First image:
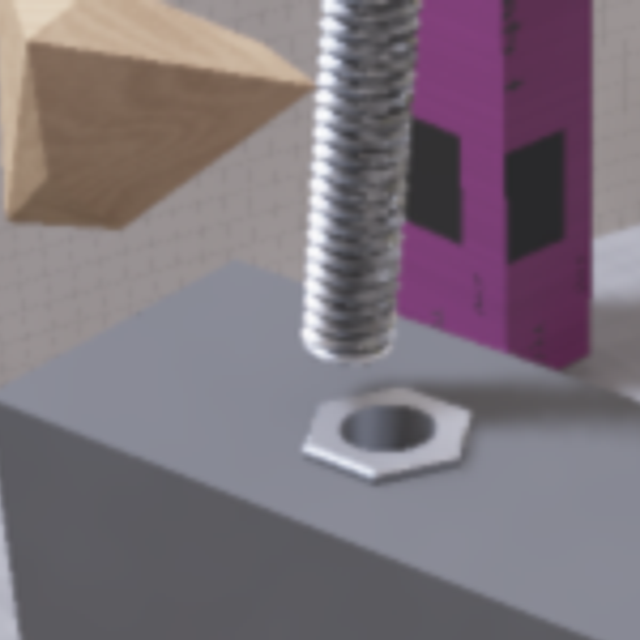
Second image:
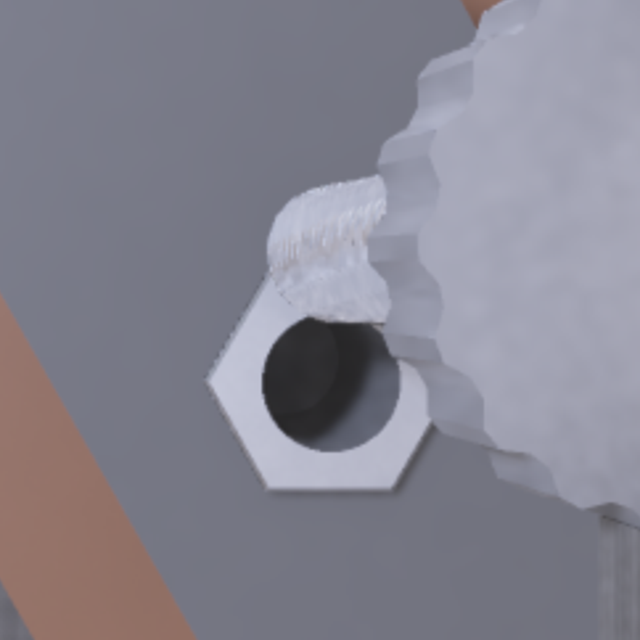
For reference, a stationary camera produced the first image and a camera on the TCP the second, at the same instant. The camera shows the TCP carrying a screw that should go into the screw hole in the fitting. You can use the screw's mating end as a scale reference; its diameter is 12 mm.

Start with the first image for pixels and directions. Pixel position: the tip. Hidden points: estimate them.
(347, 346)
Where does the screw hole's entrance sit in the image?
(388, 428)
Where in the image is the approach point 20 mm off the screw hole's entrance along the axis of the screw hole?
(381, 283)
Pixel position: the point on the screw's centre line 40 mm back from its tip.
(369, 39)
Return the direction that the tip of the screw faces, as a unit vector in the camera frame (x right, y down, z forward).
[-0.11, 0.79, 0.60]
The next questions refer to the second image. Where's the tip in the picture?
(330, 253)
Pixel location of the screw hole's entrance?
(331, 382)
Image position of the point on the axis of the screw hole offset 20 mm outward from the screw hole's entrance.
(361, 396)
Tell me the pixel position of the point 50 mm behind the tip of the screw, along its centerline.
(524, 245)
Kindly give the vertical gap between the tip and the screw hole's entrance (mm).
6.1 mm
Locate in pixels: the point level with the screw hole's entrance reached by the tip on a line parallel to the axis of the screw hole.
(322, 253)
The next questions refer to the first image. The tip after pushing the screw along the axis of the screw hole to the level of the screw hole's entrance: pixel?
(349, 389)
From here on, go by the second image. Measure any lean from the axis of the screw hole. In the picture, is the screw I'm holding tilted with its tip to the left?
Yes
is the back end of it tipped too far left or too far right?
right
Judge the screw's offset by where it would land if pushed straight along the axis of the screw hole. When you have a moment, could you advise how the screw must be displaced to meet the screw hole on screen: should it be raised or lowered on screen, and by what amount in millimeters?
Lowered, 11.6 mm
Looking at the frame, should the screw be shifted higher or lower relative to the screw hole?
Lower
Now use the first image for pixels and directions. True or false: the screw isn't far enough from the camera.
False
